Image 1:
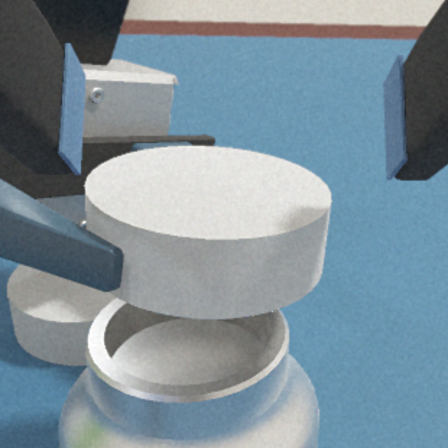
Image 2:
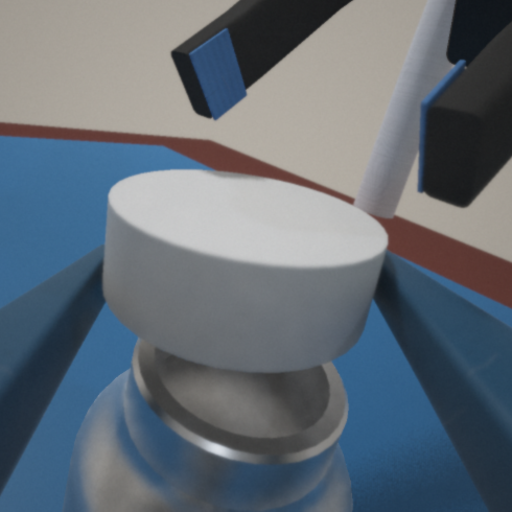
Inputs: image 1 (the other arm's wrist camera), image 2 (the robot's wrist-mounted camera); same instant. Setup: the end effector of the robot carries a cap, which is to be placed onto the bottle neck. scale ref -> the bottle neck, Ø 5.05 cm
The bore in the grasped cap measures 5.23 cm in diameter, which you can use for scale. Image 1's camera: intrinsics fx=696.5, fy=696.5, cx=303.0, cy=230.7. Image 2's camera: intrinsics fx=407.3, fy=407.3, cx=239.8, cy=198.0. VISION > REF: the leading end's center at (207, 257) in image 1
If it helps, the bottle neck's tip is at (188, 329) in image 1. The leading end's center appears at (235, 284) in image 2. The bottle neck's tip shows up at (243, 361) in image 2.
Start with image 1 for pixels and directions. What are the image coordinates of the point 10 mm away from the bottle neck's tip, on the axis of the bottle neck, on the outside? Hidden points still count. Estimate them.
(187, 296)

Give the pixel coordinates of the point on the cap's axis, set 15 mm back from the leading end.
(210, 200)

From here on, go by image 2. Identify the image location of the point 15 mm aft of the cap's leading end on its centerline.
(246, 221)

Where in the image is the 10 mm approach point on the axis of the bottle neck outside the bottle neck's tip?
(254, 325)

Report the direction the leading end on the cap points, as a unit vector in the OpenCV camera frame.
[-0.15, 0.95, 0.28]

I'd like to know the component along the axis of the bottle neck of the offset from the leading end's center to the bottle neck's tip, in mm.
18.6 mm

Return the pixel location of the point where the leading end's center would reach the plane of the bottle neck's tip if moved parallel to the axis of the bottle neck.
(216, 354)

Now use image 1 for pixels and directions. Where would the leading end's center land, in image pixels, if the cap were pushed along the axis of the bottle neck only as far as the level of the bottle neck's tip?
(209, 319)

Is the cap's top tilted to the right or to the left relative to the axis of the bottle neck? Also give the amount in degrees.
right, 4°

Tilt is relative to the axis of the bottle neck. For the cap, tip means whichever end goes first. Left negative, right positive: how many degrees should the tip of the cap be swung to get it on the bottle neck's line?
4°

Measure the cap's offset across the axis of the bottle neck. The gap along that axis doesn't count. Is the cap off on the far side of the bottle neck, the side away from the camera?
Yes

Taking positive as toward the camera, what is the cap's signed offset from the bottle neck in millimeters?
-3.7 mm

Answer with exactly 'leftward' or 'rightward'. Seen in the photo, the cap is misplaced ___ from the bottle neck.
rightward

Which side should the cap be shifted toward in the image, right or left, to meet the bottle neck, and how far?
Left, 5.2 mm

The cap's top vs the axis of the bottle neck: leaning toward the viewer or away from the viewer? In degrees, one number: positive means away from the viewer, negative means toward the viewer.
3

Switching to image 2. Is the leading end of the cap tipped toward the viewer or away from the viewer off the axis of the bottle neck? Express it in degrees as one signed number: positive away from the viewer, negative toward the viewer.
1

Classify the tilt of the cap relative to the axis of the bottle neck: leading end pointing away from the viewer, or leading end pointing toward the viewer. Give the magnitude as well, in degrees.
away, 1°
